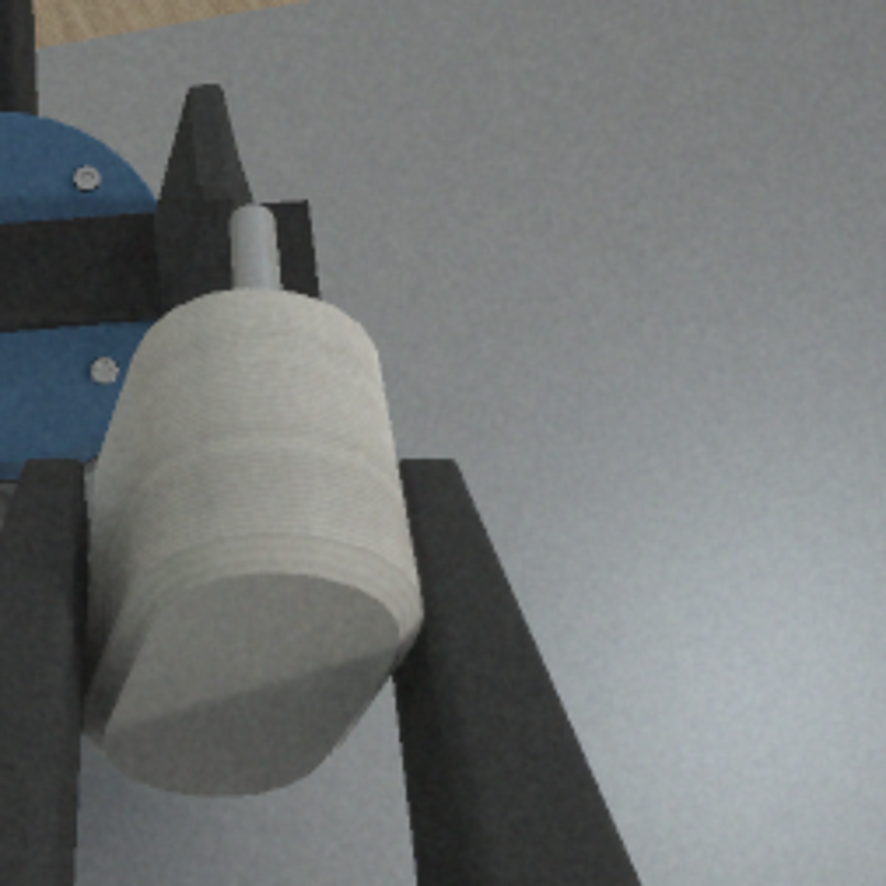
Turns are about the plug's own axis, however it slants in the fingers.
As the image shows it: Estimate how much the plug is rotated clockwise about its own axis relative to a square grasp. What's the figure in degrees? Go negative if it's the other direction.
15
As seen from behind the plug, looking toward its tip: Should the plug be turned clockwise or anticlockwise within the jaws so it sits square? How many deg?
anticlockwise, 15°
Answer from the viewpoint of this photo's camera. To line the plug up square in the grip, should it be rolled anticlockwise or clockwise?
anticlockwise
